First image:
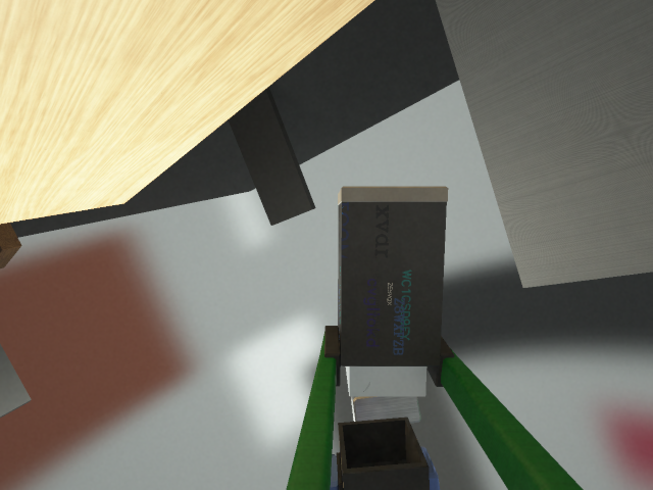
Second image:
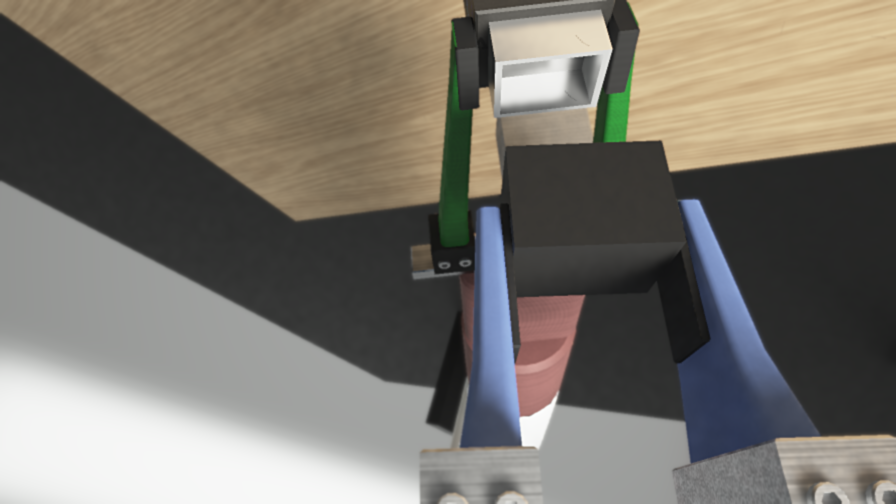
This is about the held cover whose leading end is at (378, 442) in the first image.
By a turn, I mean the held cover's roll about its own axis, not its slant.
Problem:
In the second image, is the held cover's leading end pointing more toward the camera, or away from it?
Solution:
away
